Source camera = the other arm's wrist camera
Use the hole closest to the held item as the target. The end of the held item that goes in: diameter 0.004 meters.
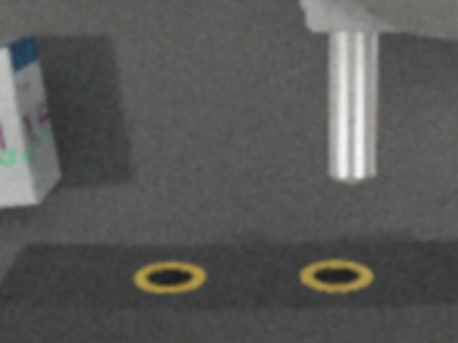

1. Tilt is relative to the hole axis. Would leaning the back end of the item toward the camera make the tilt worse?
No
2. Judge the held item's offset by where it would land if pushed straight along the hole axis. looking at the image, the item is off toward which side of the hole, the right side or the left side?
the right side
